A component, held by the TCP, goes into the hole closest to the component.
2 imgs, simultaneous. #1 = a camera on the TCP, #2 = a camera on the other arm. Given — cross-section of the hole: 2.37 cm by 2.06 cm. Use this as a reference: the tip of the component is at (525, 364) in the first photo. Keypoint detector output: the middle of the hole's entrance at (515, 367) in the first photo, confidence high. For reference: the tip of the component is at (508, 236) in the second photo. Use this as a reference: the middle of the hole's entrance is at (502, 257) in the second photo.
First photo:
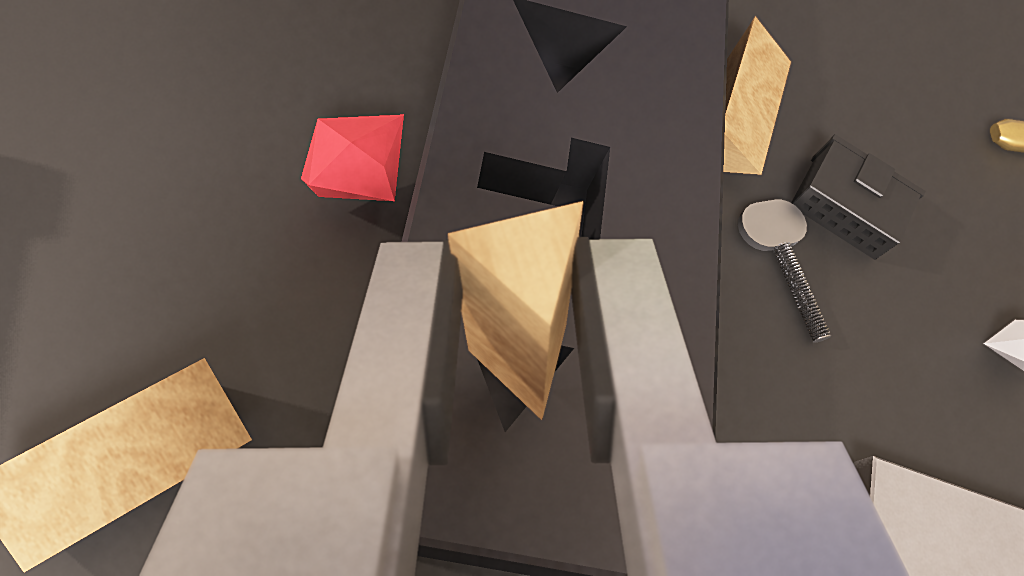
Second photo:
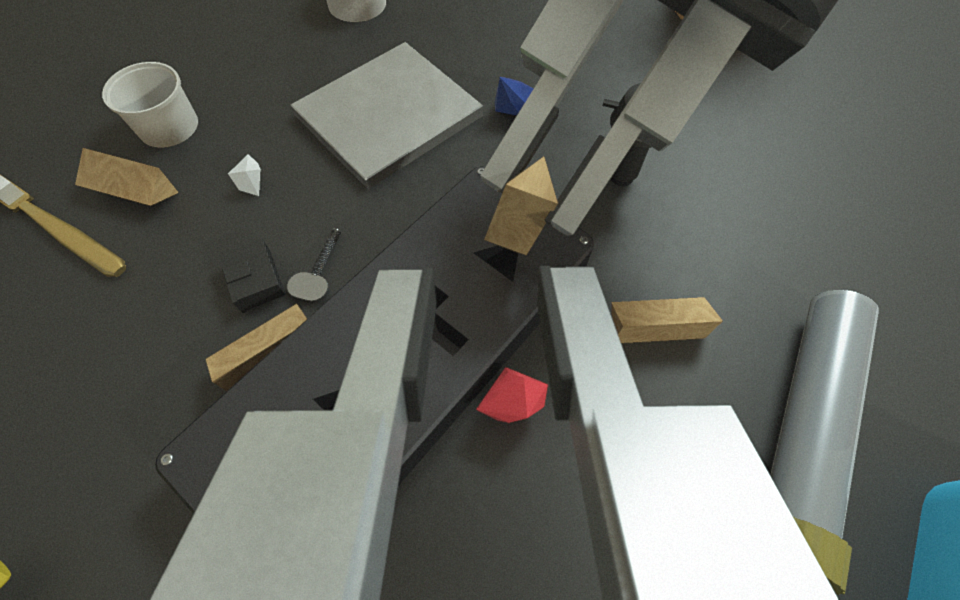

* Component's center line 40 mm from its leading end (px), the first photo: (526, 265)
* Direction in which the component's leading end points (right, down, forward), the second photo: [-0.17, 0.32, 0.93]
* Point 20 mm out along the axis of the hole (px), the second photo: (504, 232)
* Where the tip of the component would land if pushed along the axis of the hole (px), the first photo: (512, 383)
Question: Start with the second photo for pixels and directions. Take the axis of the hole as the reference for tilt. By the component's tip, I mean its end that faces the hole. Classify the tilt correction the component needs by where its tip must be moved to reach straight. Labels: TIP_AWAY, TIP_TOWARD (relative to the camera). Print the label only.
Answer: TIP_TOWARD
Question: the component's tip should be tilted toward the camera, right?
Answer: yes
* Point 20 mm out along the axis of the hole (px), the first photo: (536, 333)
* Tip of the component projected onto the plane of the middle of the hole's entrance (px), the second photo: (507, 252)
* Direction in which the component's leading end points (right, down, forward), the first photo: [0.01, 0.43, 0.90]
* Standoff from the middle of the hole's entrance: 12.8 mm
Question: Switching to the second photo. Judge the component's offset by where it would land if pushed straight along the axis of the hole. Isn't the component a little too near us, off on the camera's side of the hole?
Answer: No
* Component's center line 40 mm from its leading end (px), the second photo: (533, 187)
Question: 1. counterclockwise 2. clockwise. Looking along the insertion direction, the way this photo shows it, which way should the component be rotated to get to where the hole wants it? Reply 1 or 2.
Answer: 2
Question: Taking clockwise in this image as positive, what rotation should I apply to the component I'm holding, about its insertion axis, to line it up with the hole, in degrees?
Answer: +23°
